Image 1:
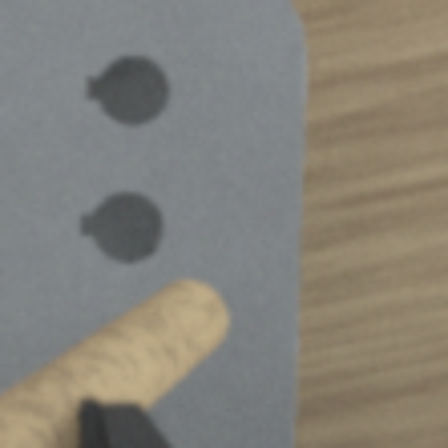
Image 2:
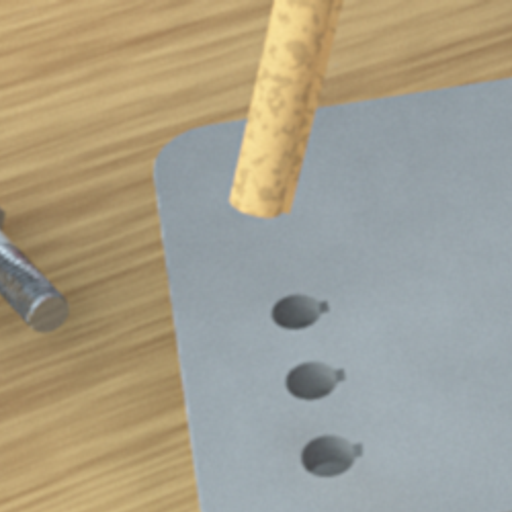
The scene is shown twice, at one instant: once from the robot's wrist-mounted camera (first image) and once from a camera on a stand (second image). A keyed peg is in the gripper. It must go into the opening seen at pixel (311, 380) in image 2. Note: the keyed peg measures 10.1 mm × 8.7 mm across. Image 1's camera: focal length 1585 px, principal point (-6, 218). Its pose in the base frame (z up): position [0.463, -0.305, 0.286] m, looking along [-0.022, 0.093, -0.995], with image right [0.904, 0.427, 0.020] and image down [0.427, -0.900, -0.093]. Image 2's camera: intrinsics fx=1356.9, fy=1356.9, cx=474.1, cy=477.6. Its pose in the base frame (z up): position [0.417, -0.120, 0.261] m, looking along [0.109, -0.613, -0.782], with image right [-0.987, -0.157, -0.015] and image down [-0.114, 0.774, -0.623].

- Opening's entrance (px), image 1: (127, 227)
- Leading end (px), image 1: (188, 318)
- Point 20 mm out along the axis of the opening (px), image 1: (144, 212)
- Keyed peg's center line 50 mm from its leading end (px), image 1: (29, 440)
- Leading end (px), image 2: (255, 206)
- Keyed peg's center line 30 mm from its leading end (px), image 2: (296, 32)
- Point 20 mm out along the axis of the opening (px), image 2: (298, 300)
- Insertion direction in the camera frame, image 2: [0.01, 0.62, 0.78]
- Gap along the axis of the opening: 31 mm
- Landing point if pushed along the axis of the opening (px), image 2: (279, 335)
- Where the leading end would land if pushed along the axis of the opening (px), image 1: (154, 325)

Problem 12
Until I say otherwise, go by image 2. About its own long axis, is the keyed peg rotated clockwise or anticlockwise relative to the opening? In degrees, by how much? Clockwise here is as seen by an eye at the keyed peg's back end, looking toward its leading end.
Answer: Anticlockwise, 3 deg

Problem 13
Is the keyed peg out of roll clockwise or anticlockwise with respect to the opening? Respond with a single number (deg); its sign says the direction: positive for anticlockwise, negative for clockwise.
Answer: +3

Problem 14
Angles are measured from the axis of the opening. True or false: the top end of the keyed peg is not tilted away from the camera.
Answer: False

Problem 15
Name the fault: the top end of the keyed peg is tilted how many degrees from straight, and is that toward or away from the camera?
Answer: 16 degrees away from the camera

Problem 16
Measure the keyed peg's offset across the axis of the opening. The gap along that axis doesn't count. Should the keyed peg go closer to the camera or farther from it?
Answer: Closer

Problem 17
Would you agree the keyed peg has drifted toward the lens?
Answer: No

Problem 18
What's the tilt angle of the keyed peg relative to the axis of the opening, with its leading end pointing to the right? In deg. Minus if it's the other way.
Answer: -22

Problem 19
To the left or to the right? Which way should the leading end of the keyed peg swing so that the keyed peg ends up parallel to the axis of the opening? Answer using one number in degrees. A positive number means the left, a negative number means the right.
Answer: -22

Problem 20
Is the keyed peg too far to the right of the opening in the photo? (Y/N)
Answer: N

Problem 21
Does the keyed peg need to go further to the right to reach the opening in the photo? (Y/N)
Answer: Y
